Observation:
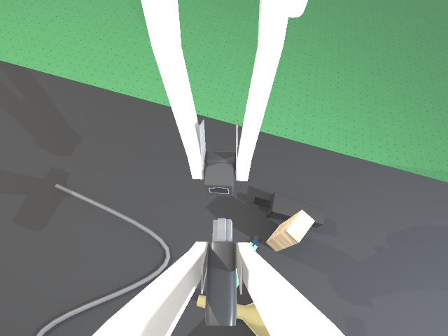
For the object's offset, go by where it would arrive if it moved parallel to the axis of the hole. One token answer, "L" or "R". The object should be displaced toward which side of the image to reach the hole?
L
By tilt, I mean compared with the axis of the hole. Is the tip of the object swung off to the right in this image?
No.
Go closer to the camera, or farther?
Closer.
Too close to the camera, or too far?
Too far.
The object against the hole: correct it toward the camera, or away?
toward the camera
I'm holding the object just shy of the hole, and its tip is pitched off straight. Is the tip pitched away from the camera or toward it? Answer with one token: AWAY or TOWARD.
AWAY
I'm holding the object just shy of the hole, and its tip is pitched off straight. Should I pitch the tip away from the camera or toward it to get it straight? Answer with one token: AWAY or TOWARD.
TOWARD
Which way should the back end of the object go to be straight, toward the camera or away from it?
Away from the camera, by 5°.
